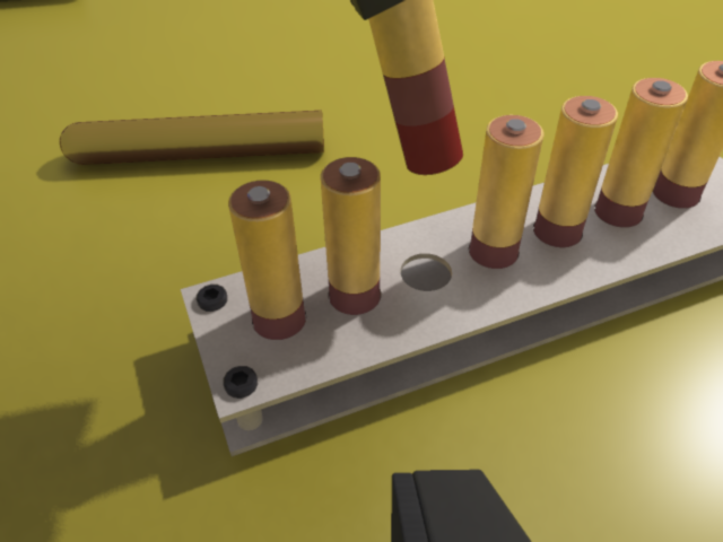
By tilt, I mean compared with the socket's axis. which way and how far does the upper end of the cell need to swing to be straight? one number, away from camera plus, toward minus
-8.5°
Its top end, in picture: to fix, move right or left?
right
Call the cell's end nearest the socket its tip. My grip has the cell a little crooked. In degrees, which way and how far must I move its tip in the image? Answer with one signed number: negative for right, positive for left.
15.2°
